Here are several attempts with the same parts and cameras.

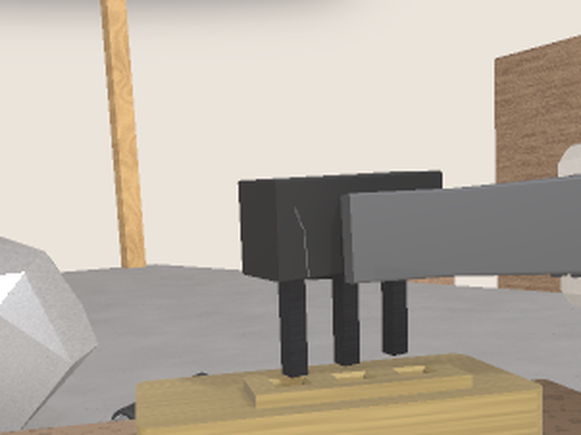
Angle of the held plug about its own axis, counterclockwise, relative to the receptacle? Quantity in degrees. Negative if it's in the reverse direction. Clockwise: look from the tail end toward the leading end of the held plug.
+20
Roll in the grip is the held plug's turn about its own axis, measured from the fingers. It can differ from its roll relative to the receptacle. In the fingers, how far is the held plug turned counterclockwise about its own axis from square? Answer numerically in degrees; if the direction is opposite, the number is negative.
+16
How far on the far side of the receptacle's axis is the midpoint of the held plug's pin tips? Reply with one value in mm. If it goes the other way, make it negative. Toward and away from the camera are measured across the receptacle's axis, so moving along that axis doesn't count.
+6.5
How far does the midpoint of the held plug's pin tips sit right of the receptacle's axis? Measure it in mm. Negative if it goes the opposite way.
-1.2
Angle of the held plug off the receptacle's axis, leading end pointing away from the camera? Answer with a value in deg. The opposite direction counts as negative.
+4
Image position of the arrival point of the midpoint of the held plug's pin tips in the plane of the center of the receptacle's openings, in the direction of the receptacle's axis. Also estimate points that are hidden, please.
(347, 368)

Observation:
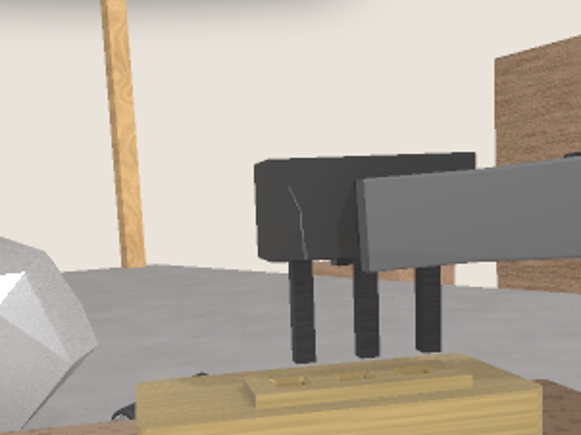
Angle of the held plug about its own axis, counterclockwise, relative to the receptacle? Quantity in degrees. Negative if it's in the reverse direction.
+1
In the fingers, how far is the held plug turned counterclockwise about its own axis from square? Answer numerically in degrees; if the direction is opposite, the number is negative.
0
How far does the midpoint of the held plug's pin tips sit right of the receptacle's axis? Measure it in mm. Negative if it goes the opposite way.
+2.6
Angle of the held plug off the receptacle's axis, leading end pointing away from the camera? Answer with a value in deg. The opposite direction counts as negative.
+1
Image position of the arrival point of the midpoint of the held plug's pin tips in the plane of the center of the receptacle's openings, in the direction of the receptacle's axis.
(368, 375)

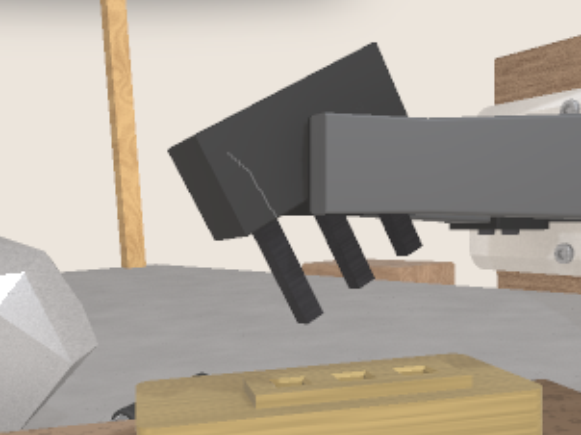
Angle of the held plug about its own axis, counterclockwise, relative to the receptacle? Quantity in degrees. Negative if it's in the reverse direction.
+17
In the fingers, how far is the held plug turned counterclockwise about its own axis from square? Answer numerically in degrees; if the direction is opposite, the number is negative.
+1
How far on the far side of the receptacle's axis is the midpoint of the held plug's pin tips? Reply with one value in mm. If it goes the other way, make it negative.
-3.5
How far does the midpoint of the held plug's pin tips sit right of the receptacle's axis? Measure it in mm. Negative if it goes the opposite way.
+2.1
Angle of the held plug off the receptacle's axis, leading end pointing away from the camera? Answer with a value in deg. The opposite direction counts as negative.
+11
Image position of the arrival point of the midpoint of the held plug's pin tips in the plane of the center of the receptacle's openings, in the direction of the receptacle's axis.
(365, 379)

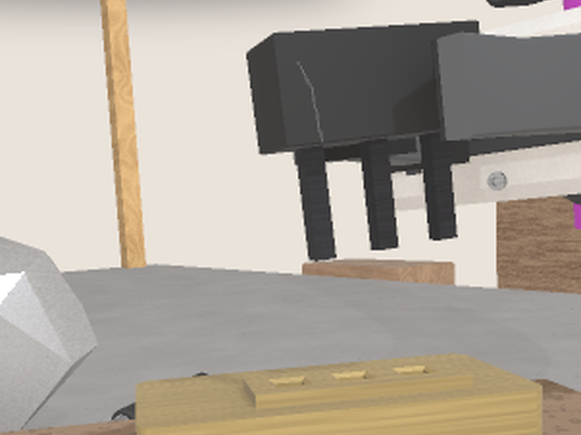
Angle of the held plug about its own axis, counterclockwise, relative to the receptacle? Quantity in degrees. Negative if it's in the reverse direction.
+10
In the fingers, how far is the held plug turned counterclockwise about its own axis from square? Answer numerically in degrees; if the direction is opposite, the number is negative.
-29
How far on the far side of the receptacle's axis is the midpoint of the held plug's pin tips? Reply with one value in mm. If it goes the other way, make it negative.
-3.8
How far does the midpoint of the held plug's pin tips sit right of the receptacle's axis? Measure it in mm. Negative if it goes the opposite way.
+6.3
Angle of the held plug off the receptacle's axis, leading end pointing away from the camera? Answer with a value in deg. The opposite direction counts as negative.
+2
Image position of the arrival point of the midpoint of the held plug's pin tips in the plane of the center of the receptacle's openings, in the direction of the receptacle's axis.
(389, 379)

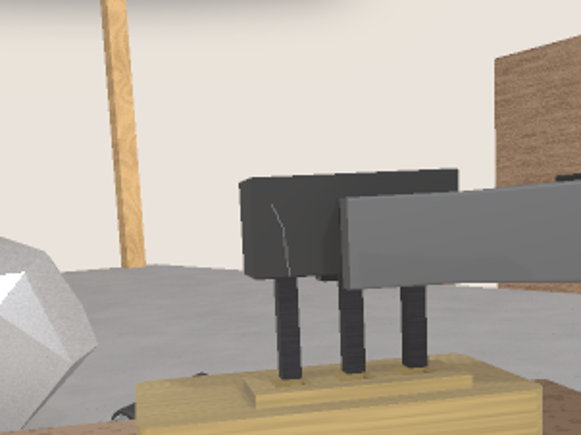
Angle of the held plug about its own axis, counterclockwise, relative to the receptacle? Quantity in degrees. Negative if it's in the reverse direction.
0
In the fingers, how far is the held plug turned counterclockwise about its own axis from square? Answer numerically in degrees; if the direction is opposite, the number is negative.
0
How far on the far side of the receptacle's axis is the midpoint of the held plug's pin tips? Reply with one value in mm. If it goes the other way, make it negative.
0.0
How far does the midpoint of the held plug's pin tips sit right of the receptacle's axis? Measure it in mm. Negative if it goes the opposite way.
0.0
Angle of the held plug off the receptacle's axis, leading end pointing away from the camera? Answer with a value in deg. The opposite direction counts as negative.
0
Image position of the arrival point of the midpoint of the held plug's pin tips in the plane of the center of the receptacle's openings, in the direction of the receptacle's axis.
(353, 376)

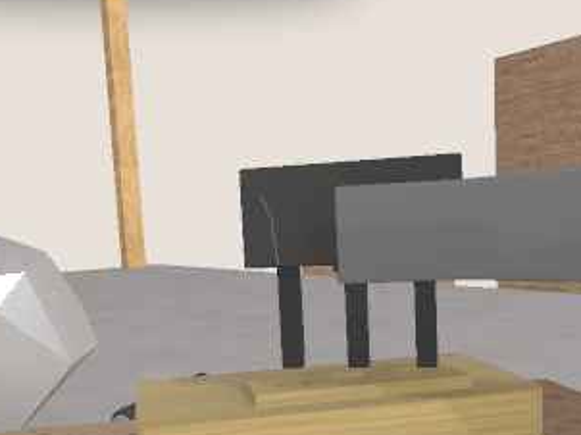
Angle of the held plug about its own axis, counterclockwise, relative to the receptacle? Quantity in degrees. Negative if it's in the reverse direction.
-23
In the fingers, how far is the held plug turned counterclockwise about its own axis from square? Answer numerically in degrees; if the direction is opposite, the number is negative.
-10
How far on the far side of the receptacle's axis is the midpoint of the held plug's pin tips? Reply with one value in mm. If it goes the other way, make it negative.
-3.5
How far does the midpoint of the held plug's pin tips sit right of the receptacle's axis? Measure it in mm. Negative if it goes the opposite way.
+1.1
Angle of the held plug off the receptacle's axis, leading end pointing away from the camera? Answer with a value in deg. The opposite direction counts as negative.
0
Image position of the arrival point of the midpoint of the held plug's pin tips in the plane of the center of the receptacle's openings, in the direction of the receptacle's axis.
(359, 380)

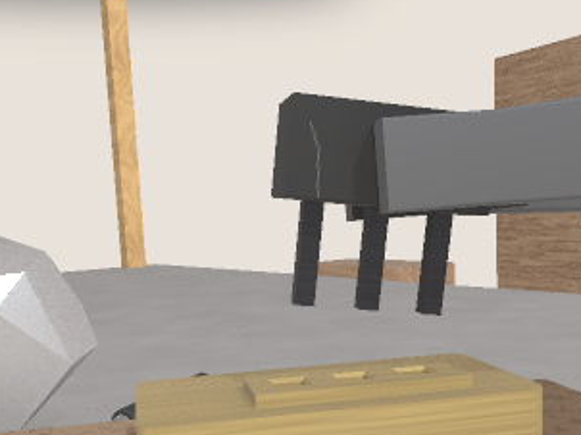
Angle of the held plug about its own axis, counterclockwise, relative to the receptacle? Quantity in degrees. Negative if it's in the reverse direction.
-1
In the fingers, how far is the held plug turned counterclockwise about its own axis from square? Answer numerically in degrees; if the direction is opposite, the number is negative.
-1
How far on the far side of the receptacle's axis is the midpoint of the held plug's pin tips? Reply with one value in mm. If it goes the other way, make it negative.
+0.8
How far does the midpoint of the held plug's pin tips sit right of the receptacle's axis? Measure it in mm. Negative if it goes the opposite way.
+2.7
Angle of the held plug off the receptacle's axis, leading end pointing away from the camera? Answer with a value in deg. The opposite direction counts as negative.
-1
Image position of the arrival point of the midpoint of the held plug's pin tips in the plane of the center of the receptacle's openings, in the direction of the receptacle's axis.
(368, 374)
